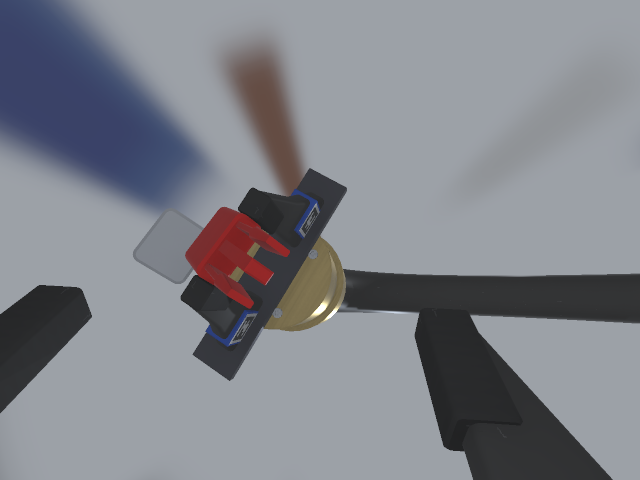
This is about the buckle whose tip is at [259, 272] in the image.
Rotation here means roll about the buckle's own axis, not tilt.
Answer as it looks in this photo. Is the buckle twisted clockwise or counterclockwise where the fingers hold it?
Clockwise
